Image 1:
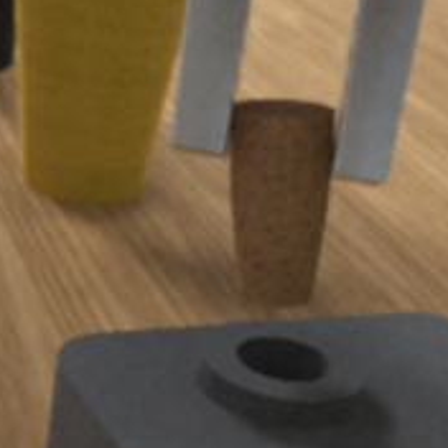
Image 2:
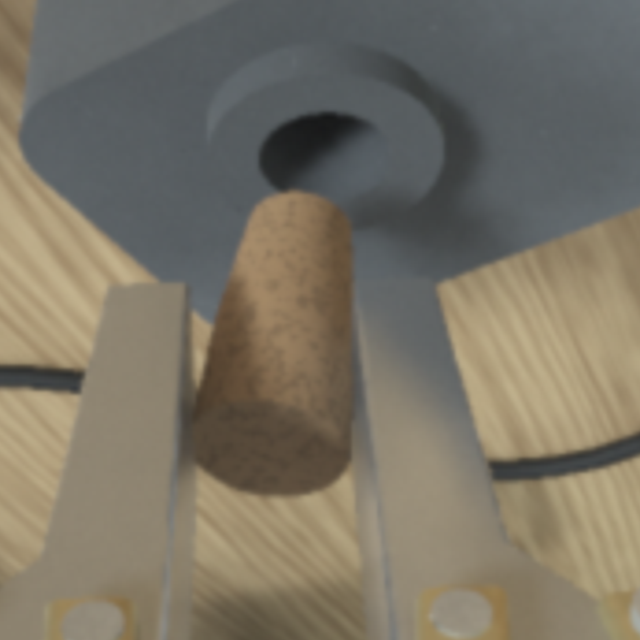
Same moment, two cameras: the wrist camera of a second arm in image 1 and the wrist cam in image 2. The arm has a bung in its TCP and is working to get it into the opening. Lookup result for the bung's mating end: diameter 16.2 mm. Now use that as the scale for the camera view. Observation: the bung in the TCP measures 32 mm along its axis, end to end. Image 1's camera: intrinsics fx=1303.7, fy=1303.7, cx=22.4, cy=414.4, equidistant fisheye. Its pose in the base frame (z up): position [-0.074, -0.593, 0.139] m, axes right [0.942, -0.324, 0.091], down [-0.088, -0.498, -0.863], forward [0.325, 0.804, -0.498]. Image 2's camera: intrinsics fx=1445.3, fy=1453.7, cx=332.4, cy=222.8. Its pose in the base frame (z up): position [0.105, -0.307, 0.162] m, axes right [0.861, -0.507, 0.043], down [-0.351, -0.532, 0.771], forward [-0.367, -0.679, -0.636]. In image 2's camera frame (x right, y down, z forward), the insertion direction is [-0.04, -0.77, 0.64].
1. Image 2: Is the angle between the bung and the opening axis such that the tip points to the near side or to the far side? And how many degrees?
5 degrees to the far side

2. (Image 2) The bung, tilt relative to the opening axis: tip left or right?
Right
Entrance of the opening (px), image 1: [283, 358]
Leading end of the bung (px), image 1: [275, 296]
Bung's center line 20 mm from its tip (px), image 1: [280, 180]
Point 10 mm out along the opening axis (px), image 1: [294, 306]
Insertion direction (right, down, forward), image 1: [-0.09, 0.86, 0.50]
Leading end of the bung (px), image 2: [300, 229]
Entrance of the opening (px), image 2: [325, 159]
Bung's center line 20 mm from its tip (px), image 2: [281, 359]
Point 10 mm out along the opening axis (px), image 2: [328, 220]
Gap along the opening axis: 11.3 mm
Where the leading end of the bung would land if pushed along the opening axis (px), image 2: [297, 159]
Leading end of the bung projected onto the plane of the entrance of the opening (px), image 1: [264, 355]
